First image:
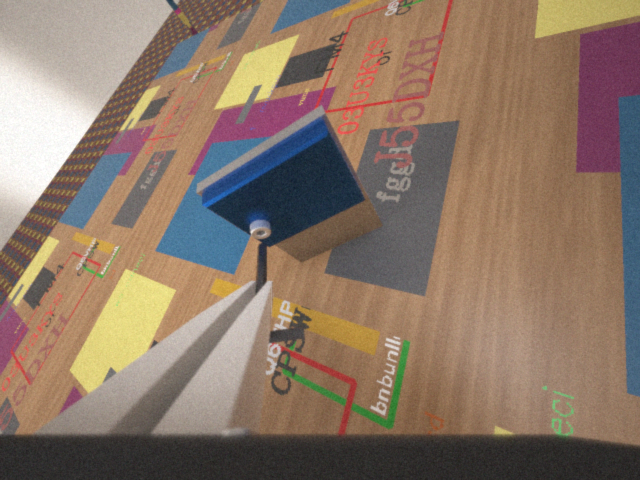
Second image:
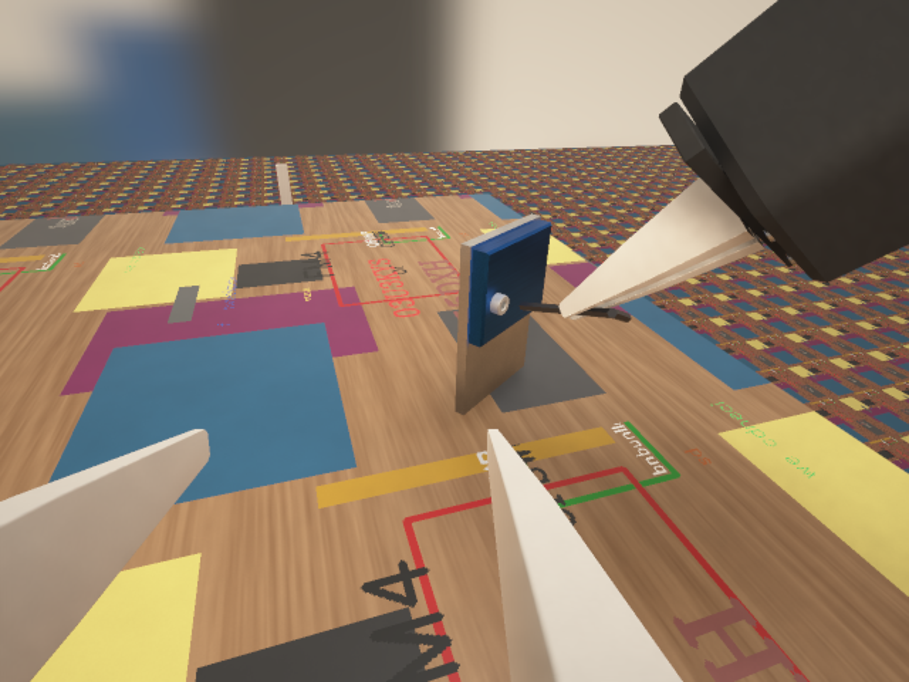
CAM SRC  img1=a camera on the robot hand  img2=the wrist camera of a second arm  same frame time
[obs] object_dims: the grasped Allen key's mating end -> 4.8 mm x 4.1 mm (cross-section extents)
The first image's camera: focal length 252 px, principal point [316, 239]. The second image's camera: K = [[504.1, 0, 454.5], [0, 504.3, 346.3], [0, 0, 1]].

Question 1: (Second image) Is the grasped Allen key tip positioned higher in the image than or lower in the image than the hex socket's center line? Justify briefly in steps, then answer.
Leading end at [521, 306], hex socket at [504, 305]
Gap along the axis ≈ 9.2 mm
Pushed straight in, it lands at [505, 300]
Its miss has a component of 5.0 px up in the image
Scale that way ≈ 1.96 px/mm
Offset = 5.0 / 1.96 = 2.6 mm
Answer: higher

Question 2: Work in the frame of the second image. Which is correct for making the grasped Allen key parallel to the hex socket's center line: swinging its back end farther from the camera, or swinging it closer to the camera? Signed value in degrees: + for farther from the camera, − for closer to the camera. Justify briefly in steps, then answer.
If it were straight, the grasped Allen key would be seen about 65° from end-on
It's seen about 60° from end-on
Its back end leans 65 - 60 = 5° closer to the camera, so its leading end points farther from the camera
Answer: 5

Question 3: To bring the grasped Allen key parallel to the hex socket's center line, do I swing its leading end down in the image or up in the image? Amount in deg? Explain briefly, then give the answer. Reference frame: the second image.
Leading end at [521, 306]
50 mm back along its center line: [618, 314]
If it were straight, that would be at [616, 337]
The difference has a component of 22.5 px up in the image
At about 2.24 px/mm, that's 22.5 / 2.24 = 10.0 mm
Its back end leans asin(10.0 / 50) = 12° that way, so its leading end points down in the image
Answer: up, 12 deg

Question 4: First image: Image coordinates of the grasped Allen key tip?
[262, 245]

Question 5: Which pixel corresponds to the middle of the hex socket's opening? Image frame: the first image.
[261, 233]

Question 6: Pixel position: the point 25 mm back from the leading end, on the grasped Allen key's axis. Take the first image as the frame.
[261, 286]

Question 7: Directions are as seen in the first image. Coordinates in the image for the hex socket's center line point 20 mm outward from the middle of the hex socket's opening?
[265, 266]

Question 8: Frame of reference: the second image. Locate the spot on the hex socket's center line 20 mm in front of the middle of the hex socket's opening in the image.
[538, 317]

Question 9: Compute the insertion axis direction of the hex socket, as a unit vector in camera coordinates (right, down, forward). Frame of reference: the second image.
[-0.80, -0.33, 0.51]

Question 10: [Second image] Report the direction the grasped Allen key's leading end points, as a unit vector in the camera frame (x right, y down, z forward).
[-0.79, -0.12, 0.60]

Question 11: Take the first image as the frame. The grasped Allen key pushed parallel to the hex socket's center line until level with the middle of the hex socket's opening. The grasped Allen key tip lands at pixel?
[260, 230]
